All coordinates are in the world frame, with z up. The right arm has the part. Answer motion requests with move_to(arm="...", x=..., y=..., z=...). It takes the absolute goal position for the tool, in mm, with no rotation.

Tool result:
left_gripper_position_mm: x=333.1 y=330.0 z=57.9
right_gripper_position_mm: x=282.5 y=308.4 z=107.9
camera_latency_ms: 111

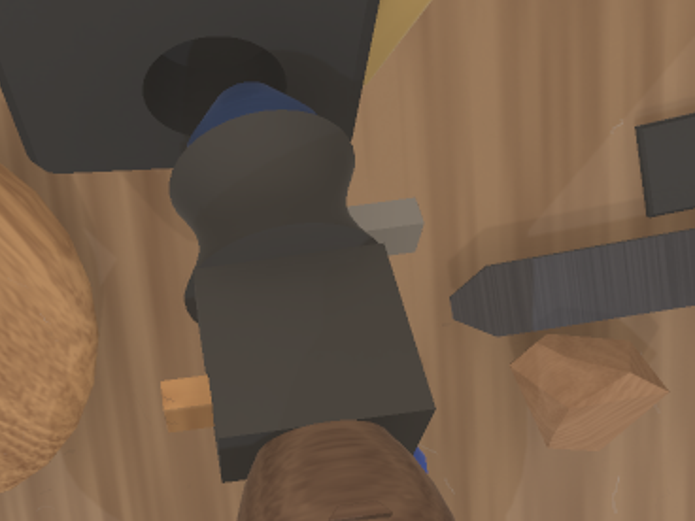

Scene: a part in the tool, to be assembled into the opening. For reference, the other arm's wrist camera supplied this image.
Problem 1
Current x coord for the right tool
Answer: 282.5 mm
